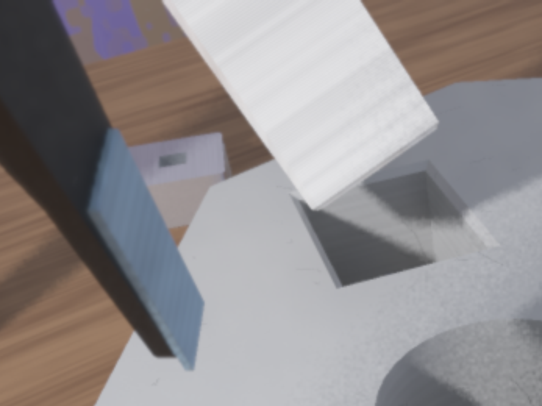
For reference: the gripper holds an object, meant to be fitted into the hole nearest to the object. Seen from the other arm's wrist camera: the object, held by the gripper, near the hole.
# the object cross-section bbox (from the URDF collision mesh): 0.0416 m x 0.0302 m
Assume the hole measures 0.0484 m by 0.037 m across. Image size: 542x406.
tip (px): (371, 173)
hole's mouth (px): (387, 217)
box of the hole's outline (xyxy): [296, 164, 489, 282]
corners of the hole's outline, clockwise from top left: (296, 193), (424, 164), (489, 243), (342, 282)
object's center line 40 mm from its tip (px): (263, 15)
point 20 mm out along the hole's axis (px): (377, 144)
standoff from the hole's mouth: 20.9 mm
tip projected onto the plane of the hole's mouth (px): (383, 252)
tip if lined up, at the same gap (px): (376, 141)

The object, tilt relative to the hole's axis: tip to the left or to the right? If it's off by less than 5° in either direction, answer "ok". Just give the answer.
right

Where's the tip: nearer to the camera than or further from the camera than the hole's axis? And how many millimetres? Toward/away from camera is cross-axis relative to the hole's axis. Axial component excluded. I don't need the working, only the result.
nearer, 16.8 mm

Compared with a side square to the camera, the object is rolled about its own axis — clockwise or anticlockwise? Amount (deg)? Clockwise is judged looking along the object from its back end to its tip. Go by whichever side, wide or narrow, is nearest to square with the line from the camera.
anticlockwise, 6°

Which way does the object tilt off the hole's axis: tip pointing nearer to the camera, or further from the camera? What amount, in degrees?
nearer, 25°

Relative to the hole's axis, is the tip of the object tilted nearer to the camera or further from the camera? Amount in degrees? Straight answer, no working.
nearer, 25°
